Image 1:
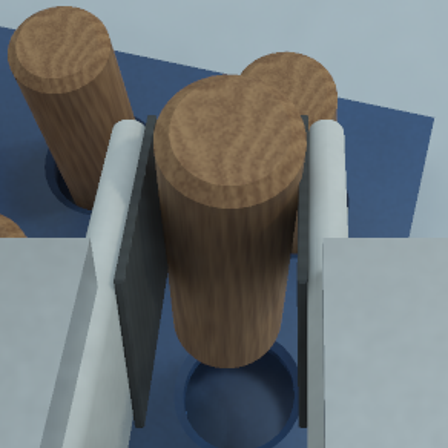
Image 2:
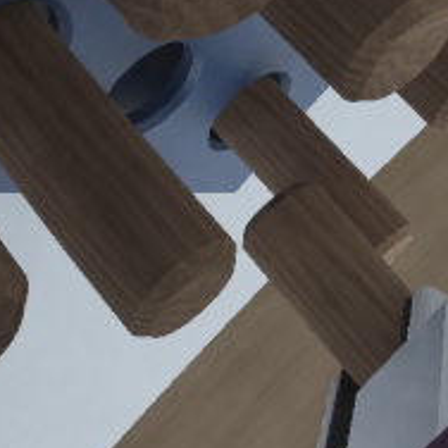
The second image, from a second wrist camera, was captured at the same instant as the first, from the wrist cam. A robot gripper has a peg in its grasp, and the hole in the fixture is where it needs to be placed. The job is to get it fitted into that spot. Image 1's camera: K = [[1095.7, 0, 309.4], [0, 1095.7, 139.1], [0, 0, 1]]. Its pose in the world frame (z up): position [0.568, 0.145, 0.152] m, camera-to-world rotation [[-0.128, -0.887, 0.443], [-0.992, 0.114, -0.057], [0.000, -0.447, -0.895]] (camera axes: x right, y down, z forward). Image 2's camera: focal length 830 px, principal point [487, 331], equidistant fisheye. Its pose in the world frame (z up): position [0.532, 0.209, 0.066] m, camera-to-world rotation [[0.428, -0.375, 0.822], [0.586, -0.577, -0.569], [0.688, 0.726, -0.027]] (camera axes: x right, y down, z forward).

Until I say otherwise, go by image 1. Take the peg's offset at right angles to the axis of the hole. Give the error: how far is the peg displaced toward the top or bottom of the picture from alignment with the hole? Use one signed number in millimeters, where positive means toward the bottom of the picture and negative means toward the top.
-2.8 mm
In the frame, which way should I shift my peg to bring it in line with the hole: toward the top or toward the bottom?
bottom
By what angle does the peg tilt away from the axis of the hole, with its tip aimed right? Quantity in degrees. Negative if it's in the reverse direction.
-4.1
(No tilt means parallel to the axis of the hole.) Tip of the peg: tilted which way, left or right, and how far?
4.1° to the left
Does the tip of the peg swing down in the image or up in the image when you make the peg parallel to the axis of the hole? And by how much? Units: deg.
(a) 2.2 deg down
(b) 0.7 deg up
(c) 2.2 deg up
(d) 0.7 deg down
c
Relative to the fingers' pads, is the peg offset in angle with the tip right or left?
left
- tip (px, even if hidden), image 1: [227, 319]
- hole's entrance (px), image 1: [238, 392]
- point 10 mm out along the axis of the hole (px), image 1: [233, 372]
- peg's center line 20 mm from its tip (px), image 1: [228, 247]
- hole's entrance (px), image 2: [152, 91]
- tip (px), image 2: [274, 208]
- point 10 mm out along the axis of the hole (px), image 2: [200, 145]
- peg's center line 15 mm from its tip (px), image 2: [355, 304]
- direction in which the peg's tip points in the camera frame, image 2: [-0.65, -0.76, -0.04]
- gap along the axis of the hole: 21.5 mm
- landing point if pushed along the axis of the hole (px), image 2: [167, 90]
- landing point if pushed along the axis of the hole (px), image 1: [239, 370]
